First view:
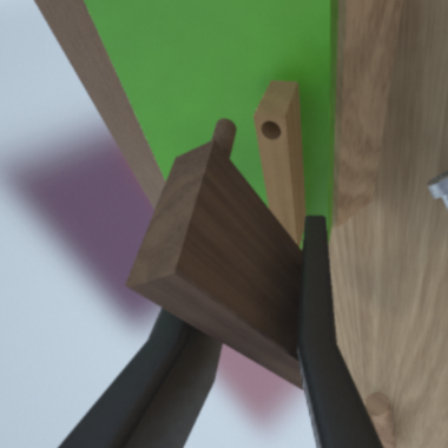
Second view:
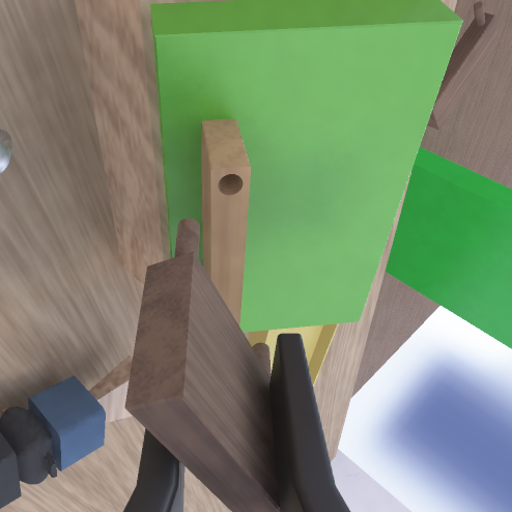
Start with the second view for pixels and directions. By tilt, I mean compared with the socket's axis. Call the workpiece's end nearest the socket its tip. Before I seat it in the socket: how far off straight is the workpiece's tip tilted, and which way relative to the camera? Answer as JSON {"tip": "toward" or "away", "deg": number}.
{"tip": "away", "deg": 3}

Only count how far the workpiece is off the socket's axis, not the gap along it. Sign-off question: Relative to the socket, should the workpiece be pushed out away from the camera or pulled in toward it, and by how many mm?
In toward the camera, 5.5 mm

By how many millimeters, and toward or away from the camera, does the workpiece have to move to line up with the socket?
5.5 mm toward the camera.

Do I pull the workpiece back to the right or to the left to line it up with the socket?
right

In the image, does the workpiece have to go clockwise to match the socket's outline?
Yes.

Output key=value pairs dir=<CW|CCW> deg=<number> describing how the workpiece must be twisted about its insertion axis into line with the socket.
dir=CW deg=24

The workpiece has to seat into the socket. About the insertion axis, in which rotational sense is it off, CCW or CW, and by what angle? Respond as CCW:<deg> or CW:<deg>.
CCW:24

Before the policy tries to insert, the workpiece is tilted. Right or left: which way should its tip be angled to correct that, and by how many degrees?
Left, 8 degrees

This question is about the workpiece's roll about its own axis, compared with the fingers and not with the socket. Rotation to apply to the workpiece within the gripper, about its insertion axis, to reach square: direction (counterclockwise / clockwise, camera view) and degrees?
clockwise, 24°
